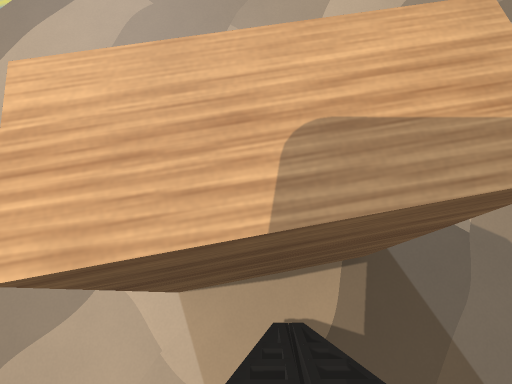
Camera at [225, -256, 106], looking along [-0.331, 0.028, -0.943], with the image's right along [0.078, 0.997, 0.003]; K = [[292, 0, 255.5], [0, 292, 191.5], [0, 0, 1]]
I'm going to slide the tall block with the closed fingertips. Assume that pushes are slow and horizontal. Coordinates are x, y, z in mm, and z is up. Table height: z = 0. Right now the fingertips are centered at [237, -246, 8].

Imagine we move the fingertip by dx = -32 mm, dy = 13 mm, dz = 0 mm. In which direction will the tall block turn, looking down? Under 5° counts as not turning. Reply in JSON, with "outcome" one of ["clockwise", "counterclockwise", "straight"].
{"outcome": "counterclockwise"}

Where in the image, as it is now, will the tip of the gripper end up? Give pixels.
[315, 226]

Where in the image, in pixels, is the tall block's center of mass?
[270, 205]

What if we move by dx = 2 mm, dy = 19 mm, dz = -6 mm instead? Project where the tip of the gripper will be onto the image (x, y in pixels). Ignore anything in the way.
[344, 333]

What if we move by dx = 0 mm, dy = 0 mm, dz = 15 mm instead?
[294, 341]
